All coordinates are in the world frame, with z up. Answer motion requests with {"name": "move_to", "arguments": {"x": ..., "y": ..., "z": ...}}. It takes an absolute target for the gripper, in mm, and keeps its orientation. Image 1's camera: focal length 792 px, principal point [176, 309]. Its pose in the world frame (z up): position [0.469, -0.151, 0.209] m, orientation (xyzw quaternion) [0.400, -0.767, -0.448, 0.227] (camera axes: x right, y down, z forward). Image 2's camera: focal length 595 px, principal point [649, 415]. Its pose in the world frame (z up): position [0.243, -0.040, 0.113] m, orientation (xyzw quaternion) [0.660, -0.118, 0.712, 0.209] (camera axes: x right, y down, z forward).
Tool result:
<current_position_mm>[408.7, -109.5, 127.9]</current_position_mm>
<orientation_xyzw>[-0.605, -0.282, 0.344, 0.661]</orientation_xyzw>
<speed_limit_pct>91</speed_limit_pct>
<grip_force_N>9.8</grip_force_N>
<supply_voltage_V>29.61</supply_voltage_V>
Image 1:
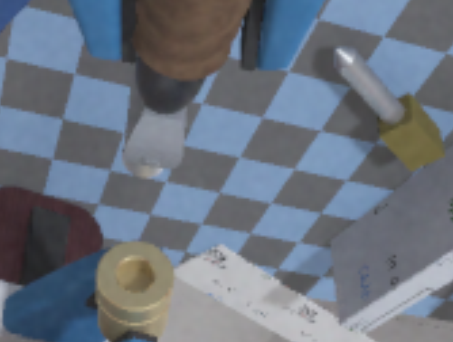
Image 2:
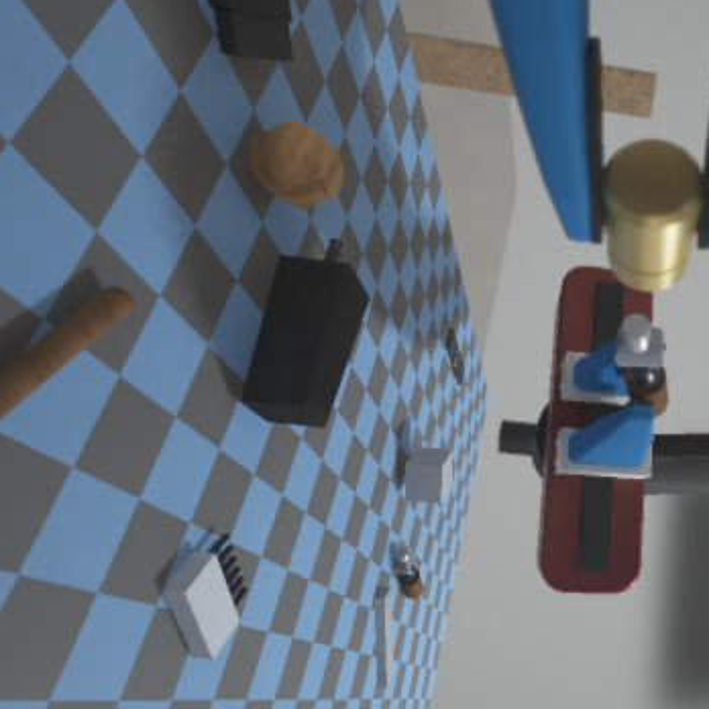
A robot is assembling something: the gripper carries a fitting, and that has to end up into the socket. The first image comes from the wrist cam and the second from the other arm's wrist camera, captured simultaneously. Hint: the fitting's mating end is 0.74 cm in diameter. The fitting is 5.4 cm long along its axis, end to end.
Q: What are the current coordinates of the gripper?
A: [408.7, -109.5, 127.9]
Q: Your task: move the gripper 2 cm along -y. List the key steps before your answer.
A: Now at [408.7, -109.5, 127.9]
Move by [0.0, -20.0, 0.0]
x: 408.7 + 0.0 = 408.7
y: -109.5 - 20.0 = -129.5
z: 127.9 + 0.0 = 127.9
Final answer: {"name": "move_to", "arguments": {"x": 408.7, "y": -129.5, "z": 127.9}}
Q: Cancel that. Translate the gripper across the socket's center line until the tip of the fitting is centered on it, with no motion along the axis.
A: {"name": "move_to", "arguments": {"x": 408.5, "y": -109.3, "z": 130.4}}
